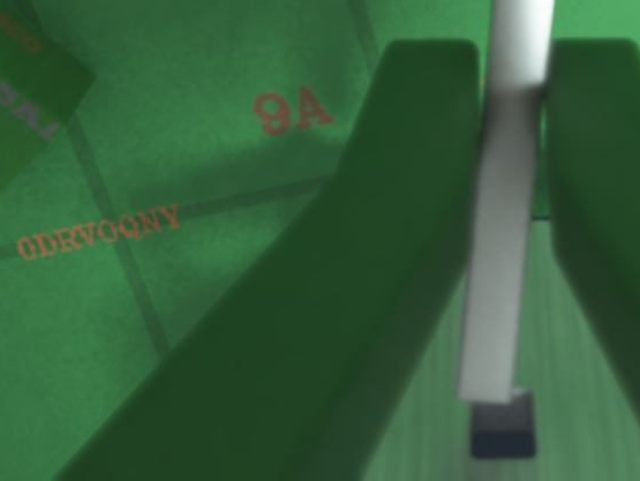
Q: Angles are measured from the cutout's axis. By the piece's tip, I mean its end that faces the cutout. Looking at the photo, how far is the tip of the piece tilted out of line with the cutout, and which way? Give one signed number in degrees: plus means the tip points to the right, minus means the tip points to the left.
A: -6°
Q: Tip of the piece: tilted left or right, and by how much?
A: Left by 6°
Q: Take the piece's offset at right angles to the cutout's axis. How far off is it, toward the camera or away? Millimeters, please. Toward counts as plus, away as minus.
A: +1 mm
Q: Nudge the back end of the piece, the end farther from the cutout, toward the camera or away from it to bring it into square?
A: Toward the camera
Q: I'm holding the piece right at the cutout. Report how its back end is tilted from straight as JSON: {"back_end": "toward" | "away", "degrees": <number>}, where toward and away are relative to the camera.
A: {"back_end": "away", "degrees": 8}
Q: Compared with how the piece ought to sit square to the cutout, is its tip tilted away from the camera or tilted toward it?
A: Toward it
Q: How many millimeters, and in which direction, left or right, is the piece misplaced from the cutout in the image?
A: 2 mm, left
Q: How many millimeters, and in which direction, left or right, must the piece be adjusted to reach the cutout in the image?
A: 2 mm, right
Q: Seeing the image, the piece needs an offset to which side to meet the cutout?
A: The right
